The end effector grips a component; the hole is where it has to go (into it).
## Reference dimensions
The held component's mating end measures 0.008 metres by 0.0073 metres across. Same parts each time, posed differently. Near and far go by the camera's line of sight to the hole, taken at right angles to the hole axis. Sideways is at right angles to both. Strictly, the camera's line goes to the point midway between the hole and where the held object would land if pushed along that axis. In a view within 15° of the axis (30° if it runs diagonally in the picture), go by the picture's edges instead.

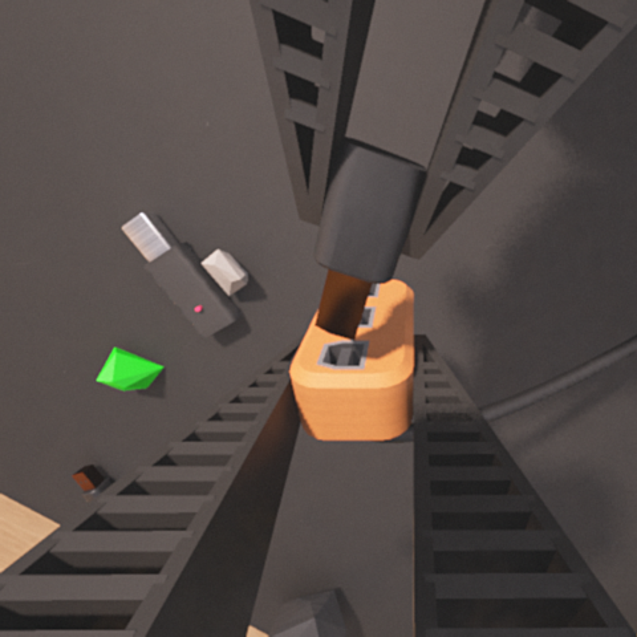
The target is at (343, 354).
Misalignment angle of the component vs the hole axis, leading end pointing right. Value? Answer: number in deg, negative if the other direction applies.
-18.8
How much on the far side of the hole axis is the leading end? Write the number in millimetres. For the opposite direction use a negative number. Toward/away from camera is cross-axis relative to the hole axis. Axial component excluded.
-4
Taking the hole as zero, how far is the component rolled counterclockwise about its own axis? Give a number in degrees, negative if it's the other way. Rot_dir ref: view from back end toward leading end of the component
0.0
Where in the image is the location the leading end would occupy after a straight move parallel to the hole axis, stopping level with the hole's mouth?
(342, 364)
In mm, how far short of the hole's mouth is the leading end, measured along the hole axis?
9 mm

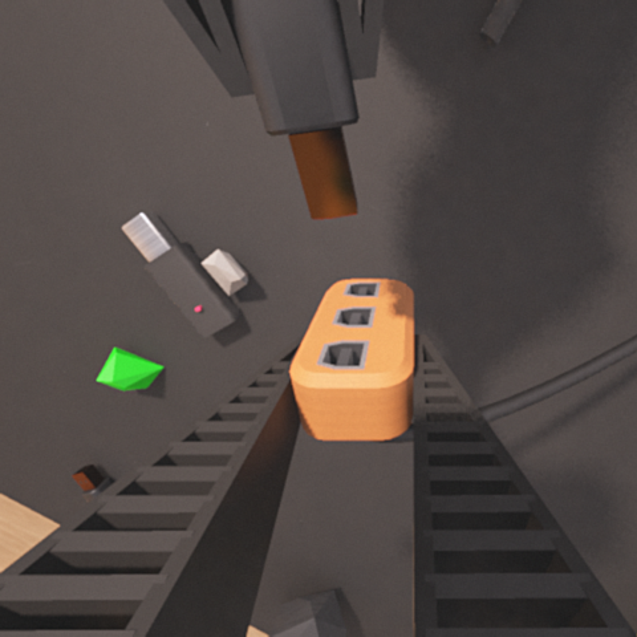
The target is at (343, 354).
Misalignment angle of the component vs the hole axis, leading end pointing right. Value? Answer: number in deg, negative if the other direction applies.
+7.6
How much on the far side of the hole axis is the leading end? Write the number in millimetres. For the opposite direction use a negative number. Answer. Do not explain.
0
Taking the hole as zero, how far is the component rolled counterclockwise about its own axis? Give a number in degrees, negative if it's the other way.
+8.1
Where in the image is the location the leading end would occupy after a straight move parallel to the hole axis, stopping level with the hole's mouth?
(350, 354)
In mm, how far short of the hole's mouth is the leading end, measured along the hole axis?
28 mm

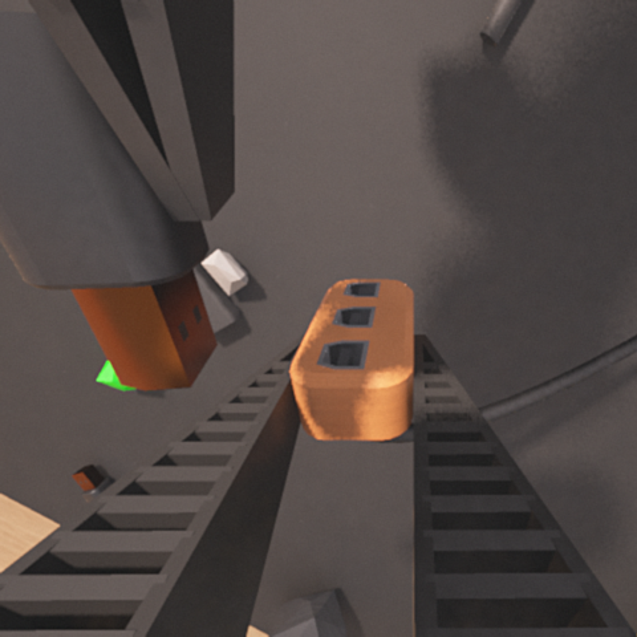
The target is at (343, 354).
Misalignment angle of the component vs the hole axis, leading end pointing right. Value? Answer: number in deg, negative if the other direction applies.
-0.6
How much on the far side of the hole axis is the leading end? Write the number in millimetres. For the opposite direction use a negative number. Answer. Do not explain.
-20
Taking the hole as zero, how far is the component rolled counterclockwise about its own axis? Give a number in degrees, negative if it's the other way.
+7.0
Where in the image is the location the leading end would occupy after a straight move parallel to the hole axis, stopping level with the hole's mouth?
(215, 469)
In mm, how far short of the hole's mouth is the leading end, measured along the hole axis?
17 mm

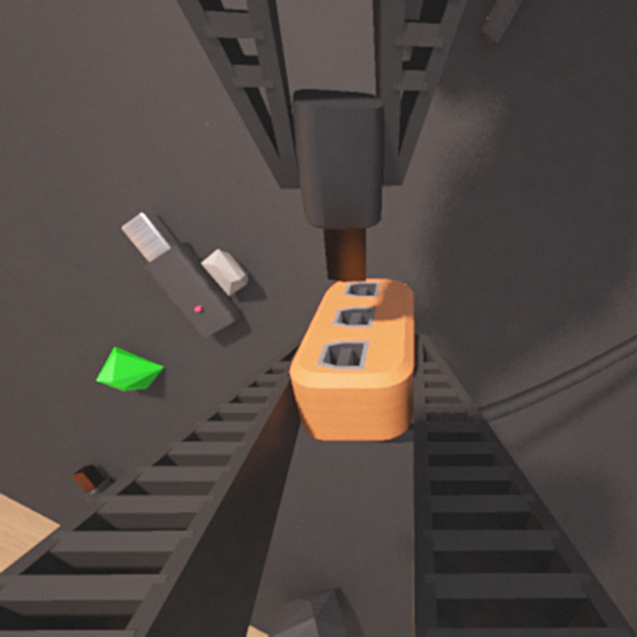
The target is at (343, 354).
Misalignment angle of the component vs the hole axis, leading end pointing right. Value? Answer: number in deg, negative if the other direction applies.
-2.2
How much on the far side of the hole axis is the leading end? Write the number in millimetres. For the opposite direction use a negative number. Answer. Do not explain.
+7
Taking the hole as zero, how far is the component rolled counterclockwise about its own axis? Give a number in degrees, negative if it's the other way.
+11.9
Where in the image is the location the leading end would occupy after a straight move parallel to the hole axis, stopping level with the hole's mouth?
(352, 334)
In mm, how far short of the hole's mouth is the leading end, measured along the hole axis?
15 mm

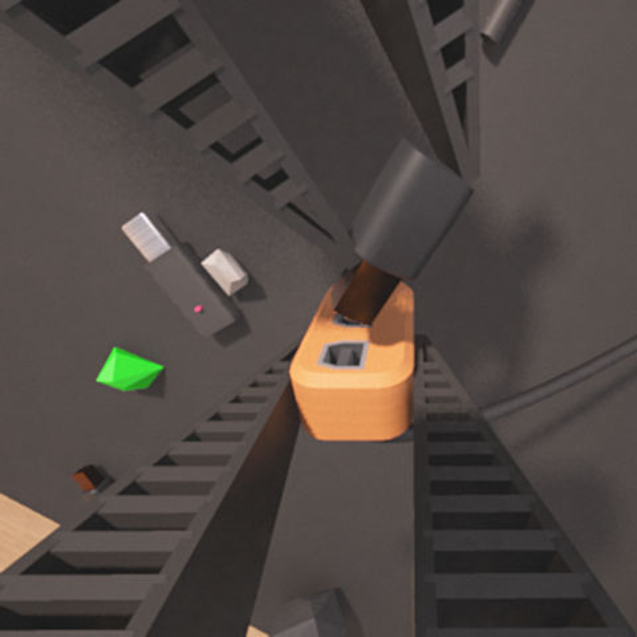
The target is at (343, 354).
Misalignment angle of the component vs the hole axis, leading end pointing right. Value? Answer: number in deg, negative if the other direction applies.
-31.7
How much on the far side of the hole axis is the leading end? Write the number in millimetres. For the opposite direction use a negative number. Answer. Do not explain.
-1
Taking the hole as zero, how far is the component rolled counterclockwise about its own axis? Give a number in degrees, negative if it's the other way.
+17.5
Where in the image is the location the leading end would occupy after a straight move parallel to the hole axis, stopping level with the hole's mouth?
(353, 354)
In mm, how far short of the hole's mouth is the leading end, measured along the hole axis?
11 mm

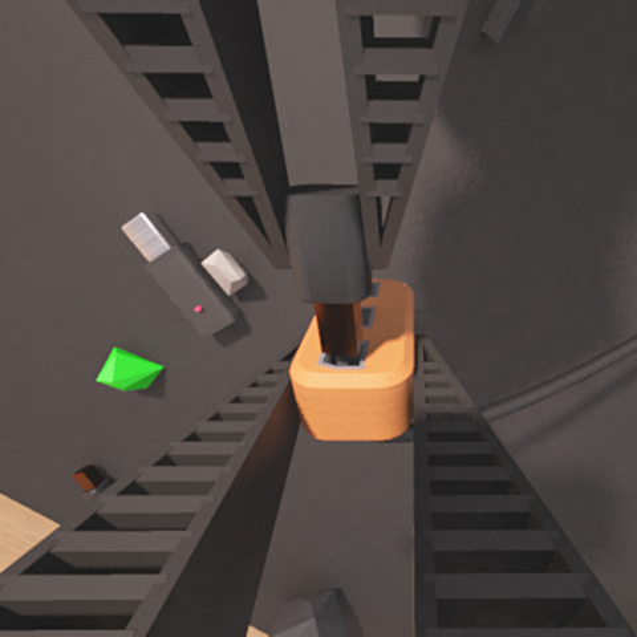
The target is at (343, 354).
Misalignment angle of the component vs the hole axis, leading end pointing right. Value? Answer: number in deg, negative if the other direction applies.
0.0
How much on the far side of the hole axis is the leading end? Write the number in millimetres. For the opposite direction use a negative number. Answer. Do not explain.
0
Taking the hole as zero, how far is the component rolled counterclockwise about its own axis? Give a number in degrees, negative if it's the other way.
0.0
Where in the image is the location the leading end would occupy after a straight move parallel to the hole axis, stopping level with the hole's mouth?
(343, 354)
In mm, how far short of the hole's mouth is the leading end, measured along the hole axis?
2 mm
